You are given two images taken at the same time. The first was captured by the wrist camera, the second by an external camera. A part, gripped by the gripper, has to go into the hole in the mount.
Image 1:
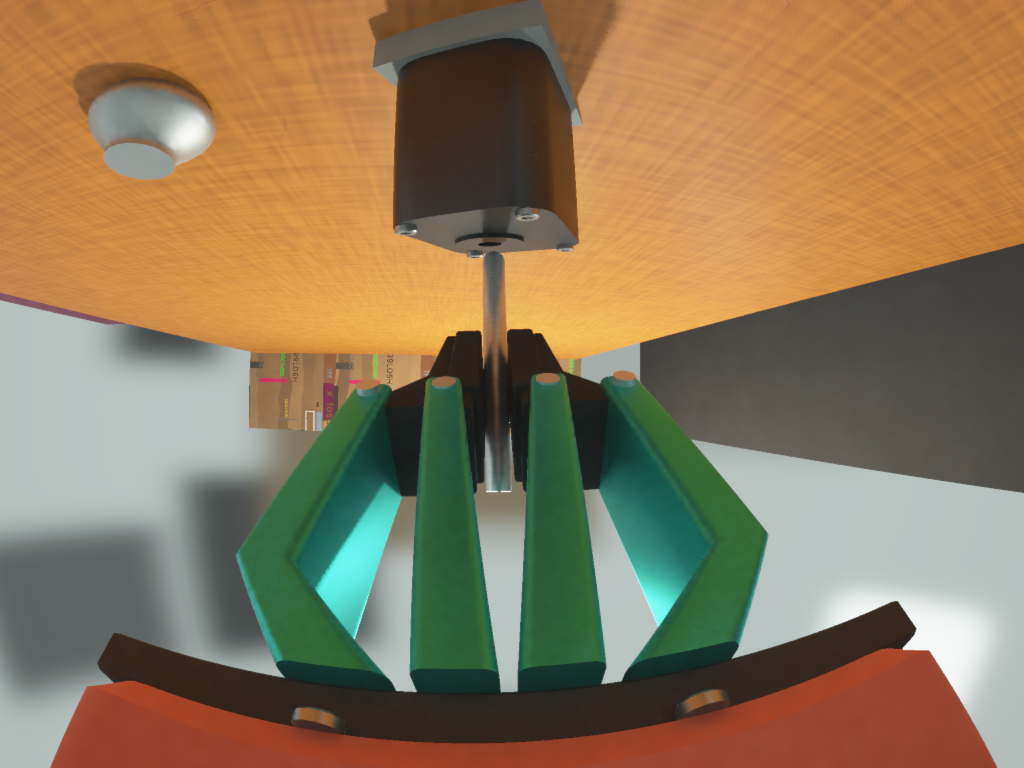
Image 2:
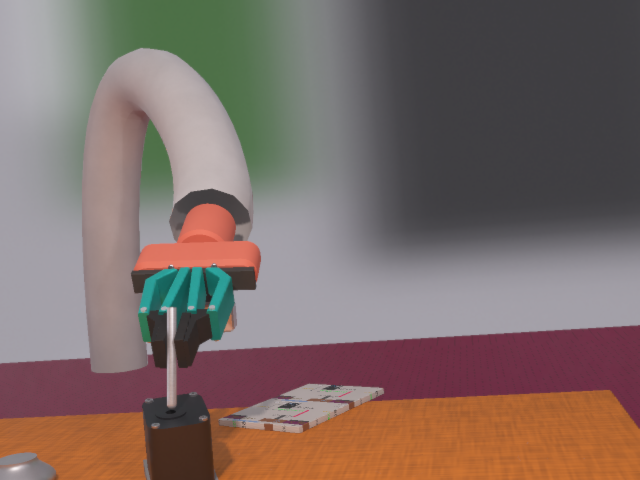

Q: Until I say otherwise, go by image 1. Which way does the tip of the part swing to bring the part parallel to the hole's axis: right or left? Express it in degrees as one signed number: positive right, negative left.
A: -1
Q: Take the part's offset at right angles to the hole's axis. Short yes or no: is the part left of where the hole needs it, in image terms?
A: No
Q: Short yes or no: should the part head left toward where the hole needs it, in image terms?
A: Yes
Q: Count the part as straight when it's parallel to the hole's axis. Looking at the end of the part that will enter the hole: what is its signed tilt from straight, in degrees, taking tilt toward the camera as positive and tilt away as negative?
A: -22°
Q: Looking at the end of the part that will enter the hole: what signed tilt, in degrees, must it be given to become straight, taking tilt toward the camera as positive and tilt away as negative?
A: 22°
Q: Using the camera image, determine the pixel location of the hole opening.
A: (489, 244)
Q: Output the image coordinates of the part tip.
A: (493, 252)
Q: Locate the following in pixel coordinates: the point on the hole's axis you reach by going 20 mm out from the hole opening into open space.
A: (491, 310)
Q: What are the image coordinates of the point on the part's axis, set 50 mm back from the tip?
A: (496, 418)
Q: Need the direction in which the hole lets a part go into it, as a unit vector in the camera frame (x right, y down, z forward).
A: [-0.03, -0.99, -0.12]
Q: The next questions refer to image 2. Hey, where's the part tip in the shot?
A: (171, 409)
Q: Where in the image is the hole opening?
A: (170, 412)
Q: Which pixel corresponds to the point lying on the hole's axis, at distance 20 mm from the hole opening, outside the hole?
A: (168, 384)
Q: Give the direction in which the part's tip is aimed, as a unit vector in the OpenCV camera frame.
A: [0.03, 0.98, -0.19]
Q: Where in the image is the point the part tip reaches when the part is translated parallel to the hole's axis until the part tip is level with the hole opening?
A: (172, 412)
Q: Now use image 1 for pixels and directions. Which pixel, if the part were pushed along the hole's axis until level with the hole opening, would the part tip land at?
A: (493, 244)
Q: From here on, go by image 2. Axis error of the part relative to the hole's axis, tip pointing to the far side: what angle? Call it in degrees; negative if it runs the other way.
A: -21
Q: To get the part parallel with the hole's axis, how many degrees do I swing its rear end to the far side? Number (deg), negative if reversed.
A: -21
